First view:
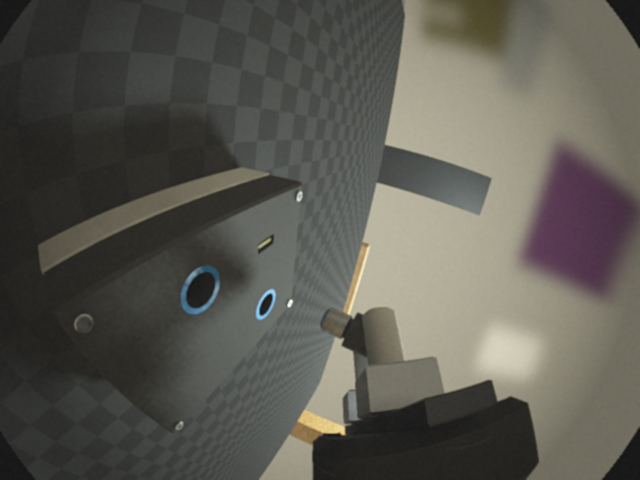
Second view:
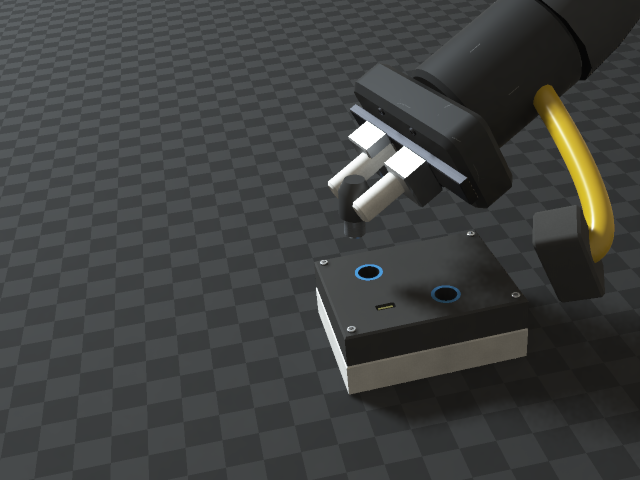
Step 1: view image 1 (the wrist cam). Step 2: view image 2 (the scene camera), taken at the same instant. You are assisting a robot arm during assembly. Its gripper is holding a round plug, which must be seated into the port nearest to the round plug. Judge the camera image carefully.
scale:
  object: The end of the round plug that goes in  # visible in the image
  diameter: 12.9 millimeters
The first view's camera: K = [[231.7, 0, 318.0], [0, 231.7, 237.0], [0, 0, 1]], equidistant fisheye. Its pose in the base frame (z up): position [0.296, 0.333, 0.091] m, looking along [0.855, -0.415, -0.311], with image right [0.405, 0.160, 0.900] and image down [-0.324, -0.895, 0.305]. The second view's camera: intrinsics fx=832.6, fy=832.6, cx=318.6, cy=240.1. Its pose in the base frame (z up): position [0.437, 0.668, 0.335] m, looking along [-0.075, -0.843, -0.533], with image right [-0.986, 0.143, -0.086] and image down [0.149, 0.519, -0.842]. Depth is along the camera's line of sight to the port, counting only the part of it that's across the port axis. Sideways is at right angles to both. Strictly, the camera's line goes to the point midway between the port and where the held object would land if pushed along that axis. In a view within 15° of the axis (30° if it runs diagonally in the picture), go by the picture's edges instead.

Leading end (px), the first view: (324, 317)
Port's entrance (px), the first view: (266, 304)
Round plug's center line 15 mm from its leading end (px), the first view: (351, 330)
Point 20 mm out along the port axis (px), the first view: (300, 321)
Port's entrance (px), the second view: (368, 272)
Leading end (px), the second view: (354, 235)
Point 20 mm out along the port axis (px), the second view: (366, 245)
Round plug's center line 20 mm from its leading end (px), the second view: (354, 205)
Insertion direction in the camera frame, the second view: [0.09, 0.84, 0.53]
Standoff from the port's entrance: 29.6 mm
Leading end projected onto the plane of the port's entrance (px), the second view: (357, 275)
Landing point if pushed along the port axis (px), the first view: (273, 294)

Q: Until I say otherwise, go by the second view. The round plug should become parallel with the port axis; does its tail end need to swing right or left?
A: Left

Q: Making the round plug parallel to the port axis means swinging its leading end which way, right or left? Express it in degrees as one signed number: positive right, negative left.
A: 3

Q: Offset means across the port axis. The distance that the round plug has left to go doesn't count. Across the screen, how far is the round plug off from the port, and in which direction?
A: 6.8 mm to the left

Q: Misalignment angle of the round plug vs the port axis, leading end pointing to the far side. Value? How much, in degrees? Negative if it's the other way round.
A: -1

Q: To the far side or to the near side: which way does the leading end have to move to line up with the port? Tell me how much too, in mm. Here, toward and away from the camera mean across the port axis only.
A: 3.1 mm to the far side

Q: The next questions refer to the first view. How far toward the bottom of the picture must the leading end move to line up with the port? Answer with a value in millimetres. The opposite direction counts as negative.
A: 6.6

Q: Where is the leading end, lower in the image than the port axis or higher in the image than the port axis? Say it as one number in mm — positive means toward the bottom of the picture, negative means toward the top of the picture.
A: -6.6
